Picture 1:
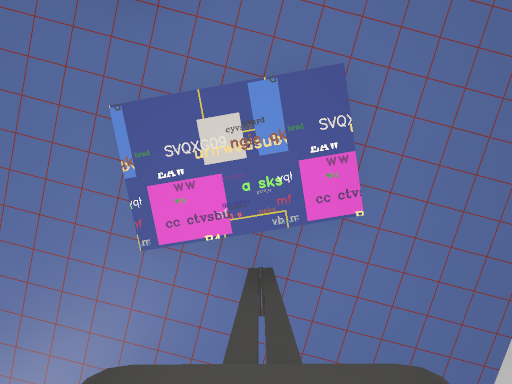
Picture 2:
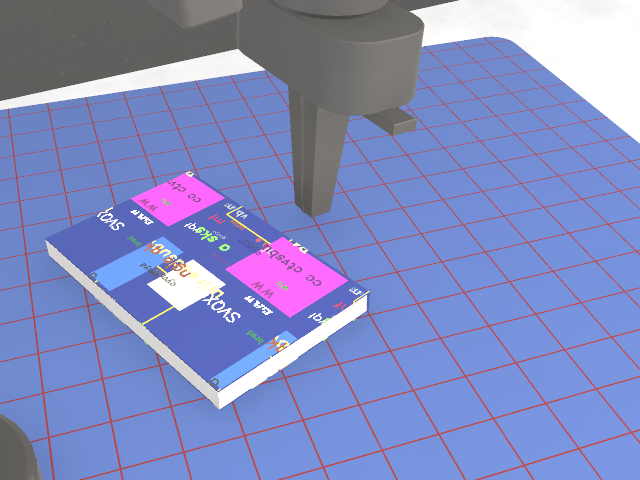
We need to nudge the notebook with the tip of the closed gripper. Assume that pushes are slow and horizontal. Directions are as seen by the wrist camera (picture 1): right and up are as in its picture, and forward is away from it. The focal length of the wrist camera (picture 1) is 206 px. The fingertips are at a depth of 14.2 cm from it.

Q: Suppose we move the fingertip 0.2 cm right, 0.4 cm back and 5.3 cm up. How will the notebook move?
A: It slides, and turns counterclockwise by about 5° (seen from above).

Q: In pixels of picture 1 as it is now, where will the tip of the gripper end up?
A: (263, 199)

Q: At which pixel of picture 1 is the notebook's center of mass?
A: (238, 161)
